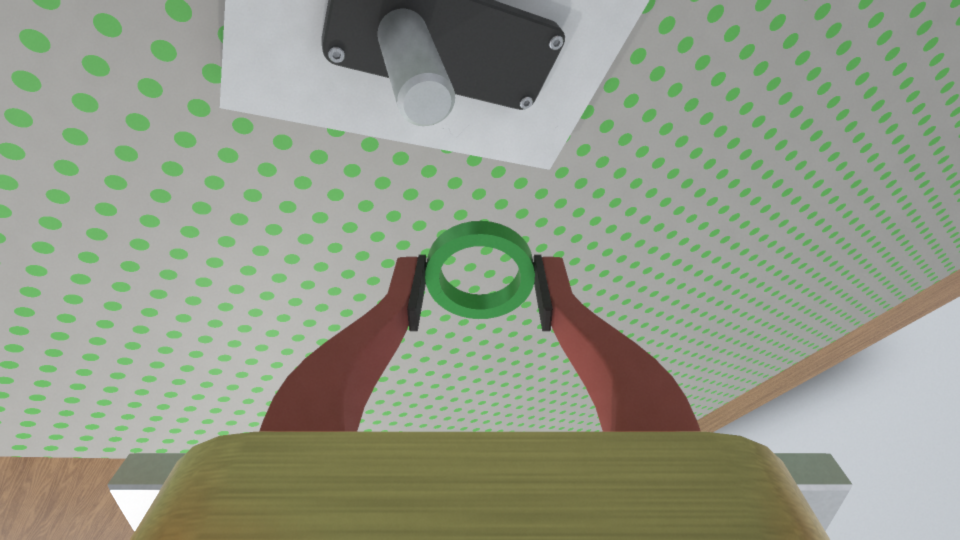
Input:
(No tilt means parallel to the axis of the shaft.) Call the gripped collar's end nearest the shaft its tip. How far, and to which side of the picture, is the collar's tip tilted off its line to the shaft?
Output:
11.6° to the right
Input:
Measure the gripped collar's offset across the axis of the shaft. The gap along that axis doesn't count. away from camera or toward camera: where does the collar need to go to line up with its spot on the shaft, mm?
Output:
toward camera, 5 mm
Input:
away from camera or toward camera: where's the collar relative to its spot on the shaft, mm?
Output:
away from camera, 5 mm
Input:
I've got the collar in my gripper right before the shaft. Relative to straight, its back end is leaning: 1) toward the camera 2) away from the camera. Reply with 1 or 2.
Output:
1
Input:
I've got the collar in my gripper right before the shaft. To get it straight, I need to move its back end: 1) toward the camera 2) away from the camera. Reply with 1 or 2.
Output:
2
